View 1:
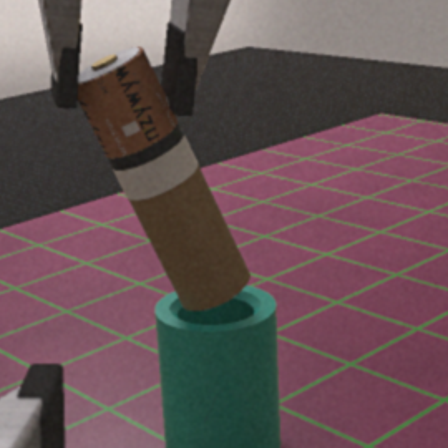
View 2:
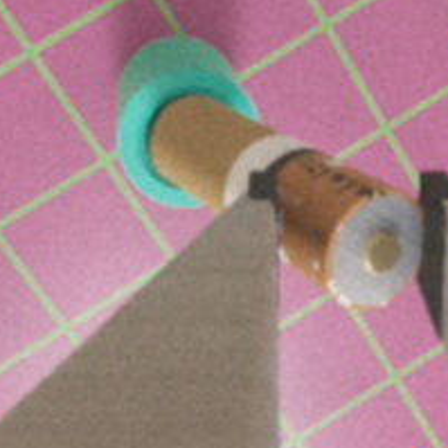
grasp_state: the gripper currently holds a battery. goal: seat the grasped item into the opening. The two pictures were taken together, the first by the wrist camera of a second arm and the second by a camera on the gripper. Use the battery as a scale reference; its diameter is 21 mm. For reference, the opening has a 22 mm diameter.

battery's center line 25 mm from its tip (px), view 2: (244, 170)

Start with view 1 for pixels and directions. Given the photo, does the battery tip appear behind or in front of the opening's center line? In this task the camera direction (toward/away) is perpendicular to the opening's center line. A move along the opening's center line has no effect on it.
in front

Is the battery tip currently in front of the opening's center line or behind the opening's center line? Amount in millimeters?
2 mm in front
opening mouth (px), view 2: (190, 139)
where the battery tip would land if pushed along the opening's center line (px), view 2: (189, 132)

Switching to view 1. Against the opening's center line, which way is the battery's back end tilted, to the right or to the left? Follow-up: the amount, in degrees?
21.0° left

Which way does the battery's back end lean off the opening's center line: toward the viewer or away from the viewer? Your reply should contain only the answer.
toward

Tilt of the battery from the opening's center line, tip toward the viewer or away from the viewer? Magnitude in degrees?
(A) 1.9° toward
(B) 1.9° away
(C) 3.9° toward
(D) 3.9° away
D
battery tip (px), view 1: (216, 289)
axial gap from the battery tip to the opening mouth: 6 mm
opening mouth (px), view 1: (215, 305)
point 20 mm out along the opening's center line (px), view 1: (211, 239)

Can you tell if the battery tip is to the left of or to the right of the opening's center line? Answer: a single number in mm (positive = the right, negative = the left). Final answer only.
1

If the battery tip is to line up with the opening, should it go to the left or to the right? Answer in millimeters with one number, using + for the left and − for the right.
1
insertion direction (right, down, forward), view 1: [0.06, 0.94, 0.33]
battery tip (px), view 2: (191, 139)
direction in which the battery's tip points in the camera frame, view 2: [-0.51, -0.18, 0.84]
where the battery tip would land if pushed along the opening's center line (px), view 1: (217, 308)
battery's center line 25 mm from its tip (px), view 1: (179, 214)
